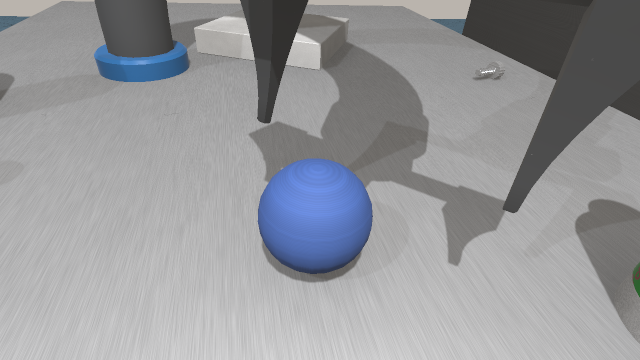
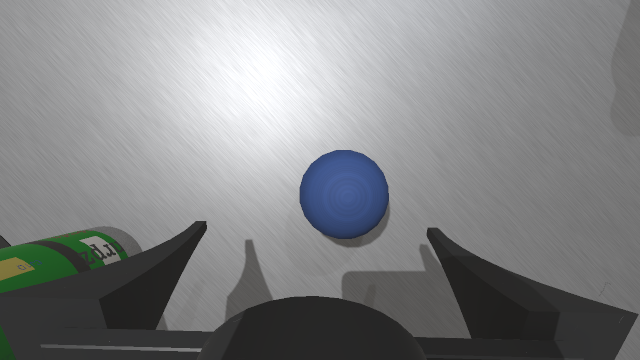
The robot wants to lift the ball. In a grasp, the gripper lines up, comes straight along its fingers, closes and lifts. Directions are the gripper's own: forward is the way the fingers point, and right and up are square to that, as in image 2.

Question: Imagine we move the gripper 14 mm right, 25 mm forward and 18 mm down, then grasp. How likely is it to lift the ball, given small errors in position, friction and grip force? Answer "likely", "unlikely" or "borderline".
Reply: unlikely
